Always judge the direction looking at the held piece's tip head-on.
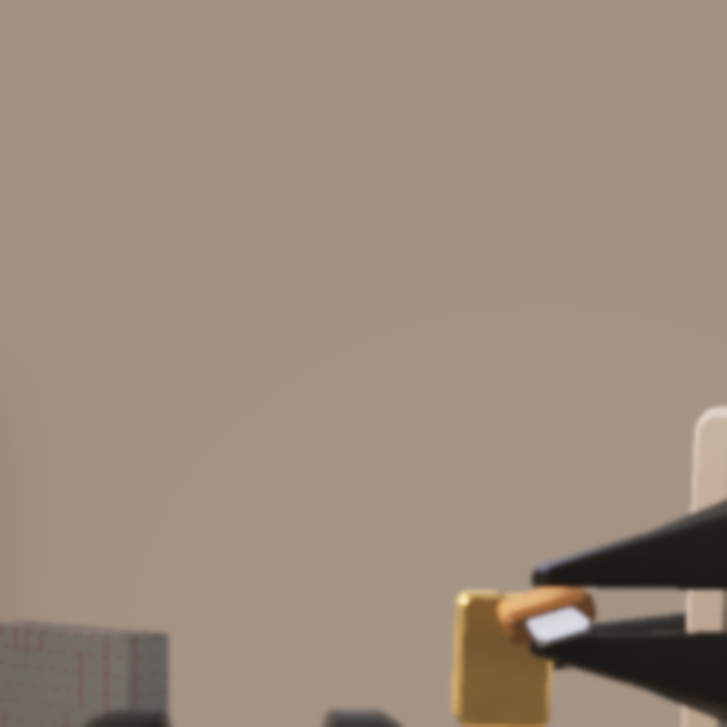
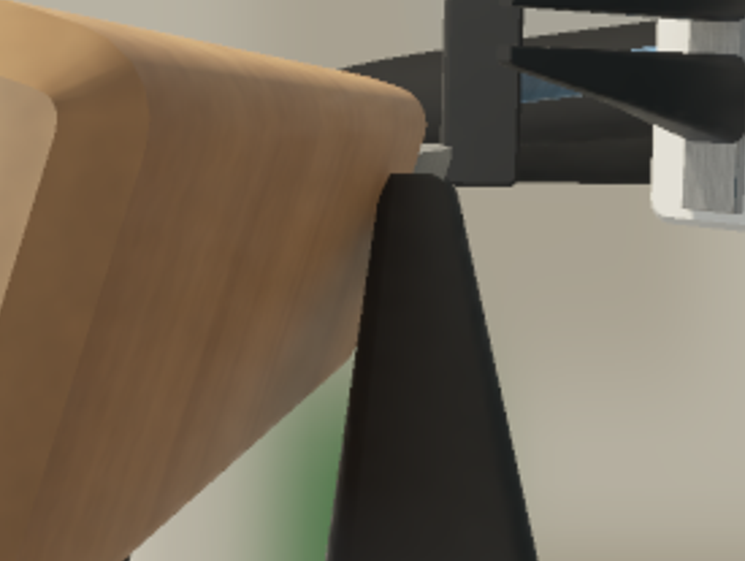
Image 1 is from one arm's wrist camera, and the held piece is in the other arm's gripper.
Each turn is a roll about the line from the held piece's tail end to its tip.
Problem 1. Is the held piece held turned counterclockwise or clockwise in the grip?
counterclockwise
